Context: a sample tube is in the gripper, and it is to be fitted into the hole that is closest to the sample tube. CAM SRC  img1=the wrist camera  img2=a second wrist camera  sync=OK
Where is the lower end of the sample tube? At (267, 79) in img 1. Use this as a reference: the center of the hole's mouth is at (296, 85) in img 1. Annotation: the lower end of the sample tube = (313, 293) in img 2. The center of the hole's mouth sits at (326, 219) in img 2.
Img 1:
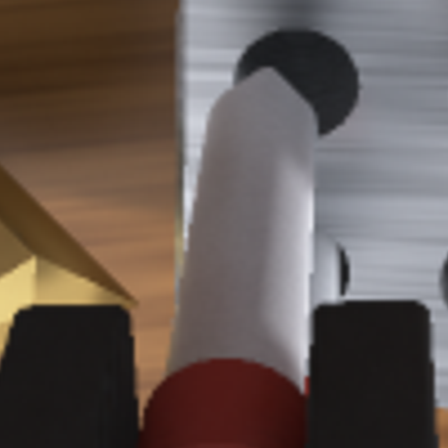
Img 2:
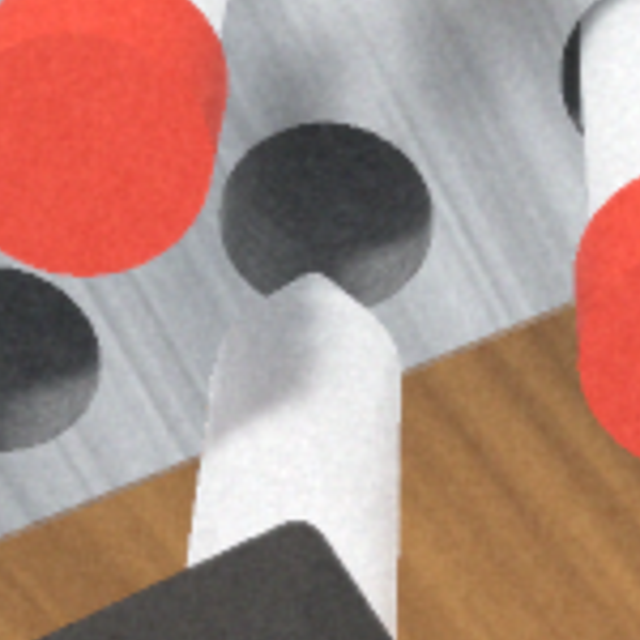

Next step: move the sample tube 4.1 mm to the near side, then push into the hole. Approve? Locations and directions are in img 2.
Yes. It's already straight, so go ahead.
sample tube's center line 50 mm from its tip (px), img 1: (236, 356)
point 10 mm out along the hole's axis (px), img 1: (292, 127)
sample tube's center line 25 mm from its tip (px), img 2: (298, 487)
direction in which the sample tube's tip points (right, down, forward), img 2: [-0.02, -0.33, 0.94]
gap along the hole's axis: 3.2 mm
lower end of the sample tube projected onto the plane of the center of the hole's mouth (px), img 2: (316, 270)
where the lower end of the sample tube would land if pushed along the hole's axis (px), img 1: (268, 65)
